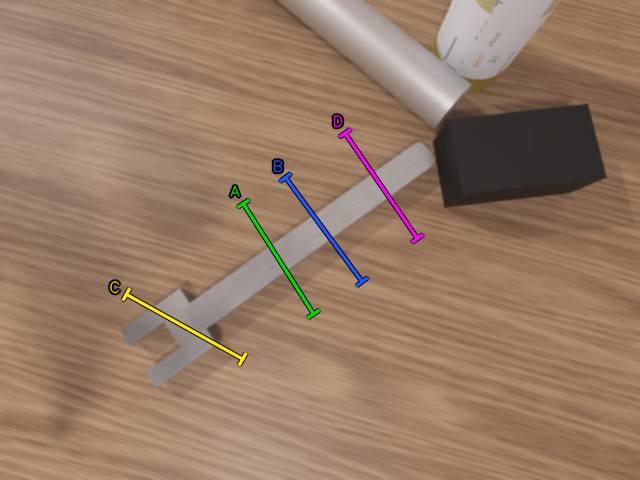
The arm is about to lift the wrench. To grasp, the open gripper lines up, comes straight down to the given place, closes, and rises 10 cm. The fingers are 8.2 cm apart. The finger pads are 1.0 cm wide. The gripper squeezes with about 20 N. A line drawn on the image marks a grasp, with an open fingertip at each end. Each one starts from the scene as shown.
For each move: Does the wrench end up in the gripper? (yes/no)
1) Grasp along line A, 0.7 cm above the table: yes
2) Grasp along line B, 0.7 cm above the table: yes
